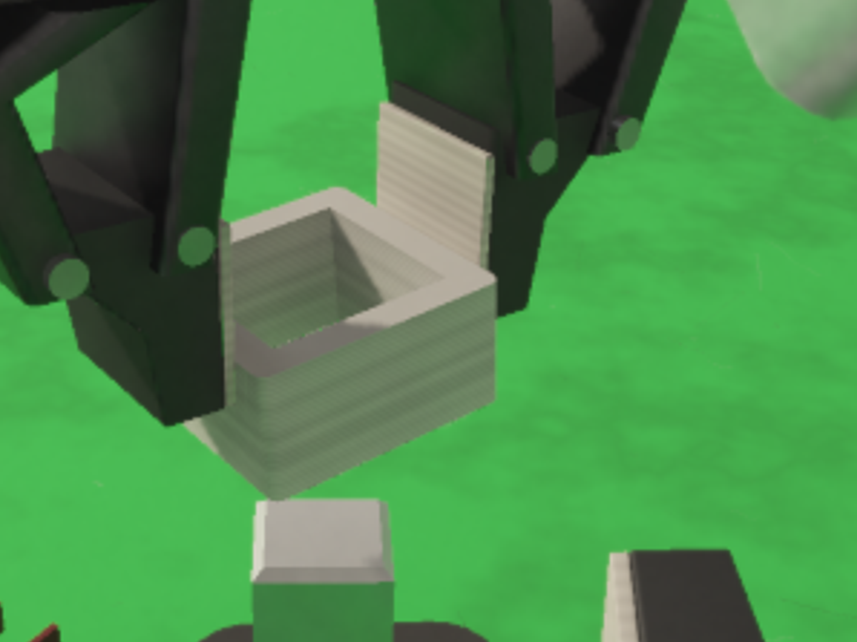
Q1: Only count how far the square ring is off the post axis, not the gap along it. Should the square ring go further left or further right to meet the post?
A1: right
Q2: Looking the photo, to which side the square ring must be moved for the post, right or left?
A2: Right
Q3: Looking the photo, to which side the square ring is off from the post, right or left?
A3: Left
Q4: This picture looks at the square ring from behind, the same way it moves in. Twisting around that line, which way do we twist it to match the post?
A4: Clockwise.
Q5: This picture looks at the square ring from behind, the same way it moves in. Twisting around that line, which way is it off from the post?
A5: Counterclockwise.
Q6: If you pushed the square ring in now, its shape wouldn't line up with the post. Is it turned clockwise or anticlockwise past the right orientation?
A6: It's turned anticlockwise past it.
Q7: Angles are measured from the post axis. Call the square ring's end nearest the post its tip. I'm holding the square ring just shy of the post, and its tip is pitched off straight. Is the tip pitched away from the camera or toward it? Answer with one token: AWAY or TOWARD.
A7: AWAY
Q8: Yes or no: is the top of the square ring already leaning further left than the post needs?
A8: yes
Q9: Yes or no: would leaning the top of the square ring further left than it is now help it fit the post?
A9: no
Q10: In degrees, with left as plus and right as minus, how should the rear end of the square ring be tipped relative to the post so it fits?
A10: -5°
